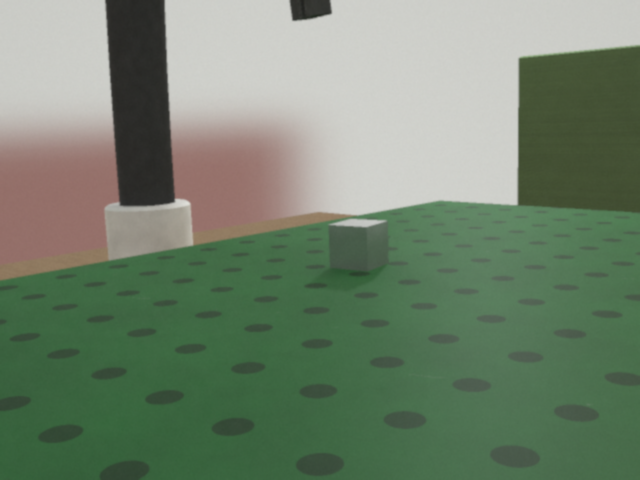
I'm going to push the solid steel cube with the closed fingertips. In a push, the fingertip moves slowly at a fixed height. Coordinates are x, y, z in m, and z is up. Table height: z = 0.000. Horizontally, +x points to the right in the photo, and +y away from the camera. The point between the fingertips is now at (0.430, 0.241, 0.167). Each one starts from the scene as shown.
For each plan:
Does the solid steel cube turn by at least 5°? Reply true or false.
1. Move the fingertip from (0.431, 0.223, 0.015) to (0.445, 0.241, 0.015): true
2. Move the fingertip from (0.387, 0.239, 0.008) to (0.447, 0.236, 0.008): true
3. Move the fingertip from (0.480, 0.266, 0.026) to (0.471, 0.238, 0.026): true
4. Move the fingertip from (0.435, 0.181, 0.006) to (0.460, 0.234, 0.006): true
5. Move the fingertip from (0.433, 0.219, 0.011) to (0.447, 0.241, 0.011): true
